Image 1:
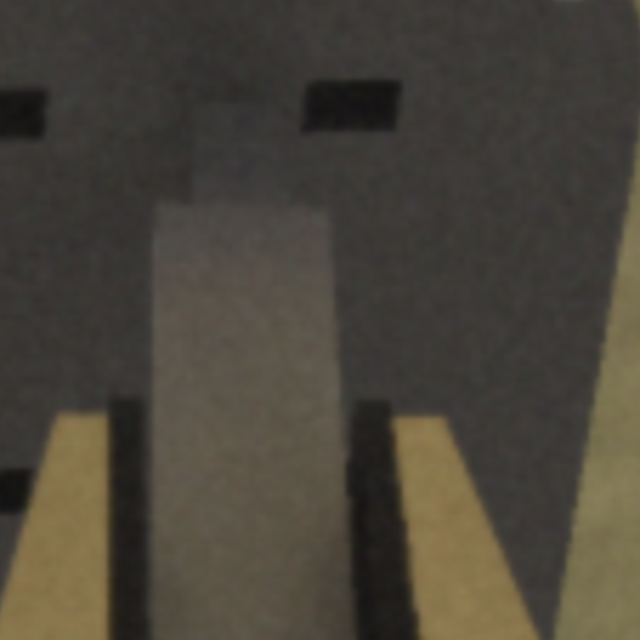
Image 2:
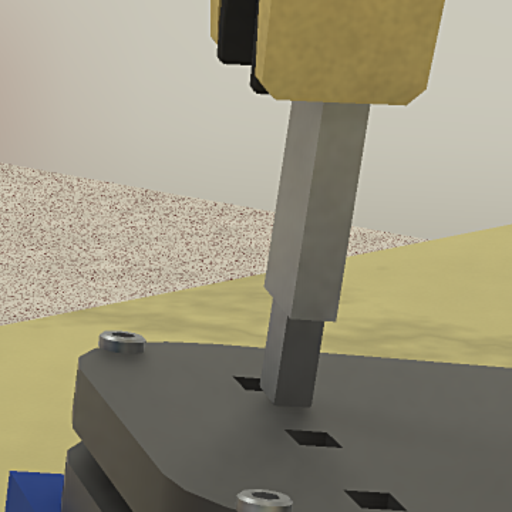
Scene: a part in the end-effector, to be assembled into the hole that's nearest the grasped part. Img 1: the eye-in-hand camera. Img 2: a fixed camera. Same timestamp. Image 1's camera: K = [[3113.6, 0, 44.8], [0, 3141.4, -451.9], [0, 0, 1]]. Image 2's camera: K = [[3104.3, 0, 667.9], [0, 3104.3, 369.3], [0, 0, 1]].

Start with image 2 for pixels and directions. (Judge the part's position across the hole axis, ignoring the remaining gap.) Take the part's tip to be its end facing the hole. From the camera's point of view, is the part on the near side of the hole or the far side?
The near side.
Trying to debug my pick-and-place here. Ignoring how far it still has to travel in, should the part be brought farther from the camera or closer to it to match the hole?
Farther
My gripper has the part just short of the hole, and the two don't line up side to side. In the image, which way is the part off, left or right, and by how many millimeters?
Right, 2 mm
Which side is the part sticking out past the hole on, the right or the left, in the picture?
right
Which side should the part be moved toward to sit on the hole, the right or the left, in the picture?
left
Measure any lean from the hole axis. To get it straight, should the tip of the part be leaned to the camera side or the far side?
Lean it 6° to the camera side.
